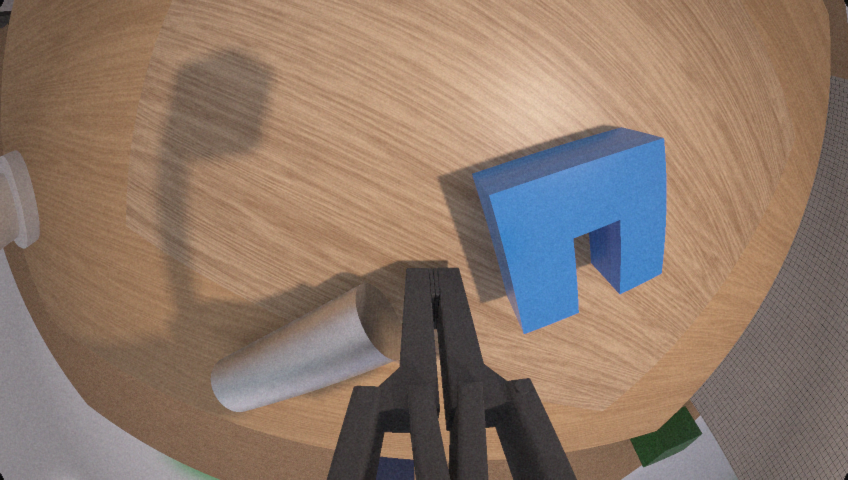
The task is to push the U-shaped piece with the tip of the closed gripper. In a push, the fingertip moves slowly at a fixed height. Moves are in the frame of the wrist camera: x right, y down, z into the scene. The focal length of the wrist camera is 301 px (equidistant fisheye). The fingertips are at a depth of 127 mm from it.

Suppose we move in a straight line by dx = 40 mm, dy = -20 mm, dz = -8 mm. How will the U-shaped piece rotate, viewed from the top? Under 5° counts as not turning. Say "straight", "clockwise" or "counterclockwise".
straight
